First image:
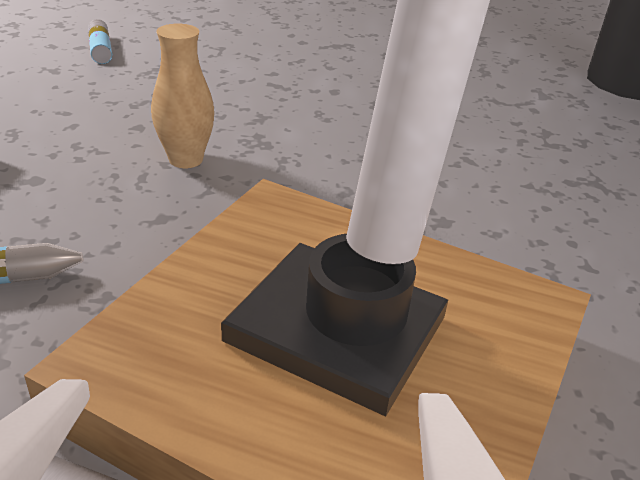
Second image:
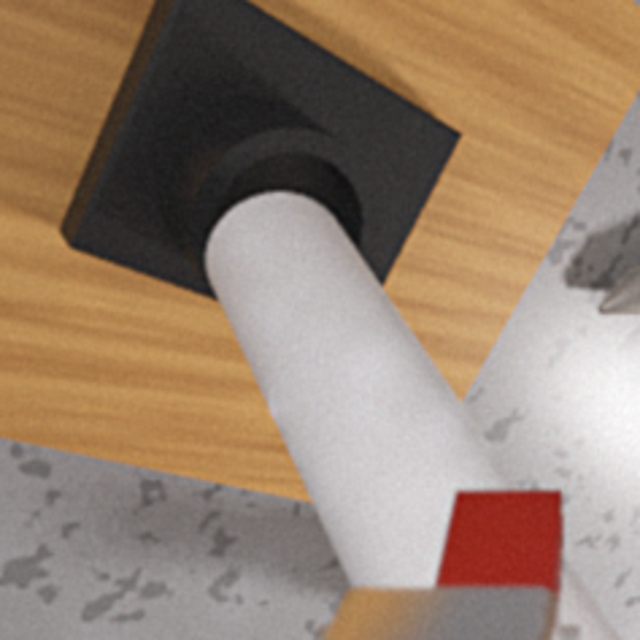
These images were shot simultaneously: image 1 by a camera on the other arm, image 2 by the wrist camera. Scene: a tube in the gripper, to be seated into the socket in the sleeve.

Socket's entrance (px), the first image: (362, 264)
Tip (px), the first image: (382, 242)
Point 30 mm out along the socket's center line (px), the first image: (372, 189)
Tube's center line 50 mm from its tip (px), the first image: (418, 100)
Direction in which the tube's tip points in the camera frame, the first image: [-0.16, 0.84, 0.53]
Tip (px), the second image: (278, 259)
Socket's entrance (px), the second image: (291, 230)
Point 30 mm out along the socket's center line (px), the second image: (360, 297)
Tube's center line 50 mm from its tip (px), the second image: (373, 425)
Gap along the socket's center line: 8.5 mm
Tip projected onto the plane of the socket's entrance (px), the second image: (260, 240)
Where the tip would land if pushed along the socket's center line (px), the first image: (379, 262)
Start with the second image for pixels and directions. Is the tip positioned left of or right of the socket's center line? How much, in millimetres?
Left, 5.9 mm
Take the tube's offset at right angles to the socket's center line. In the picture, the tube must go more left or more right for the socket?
More right
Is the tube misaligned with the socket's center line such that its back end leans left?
Yes
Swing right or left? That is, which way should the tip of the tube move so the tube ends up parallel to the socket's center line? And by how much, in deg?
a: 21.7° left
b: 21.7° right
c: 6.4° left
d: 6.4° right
c
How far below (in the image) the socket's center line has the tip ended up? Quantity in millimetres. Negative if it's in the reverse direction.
0.5
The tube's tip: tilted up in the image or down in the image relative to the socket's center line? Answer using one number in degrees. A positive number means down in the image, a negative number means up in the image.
-3.8
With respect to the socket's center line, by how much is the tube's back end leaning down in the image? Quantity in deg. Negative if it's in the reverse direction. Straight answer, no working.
3.8
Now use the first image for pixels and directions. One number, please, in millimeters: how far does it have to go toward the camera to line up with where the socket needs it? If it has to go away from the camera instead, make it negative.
+2.3 mm
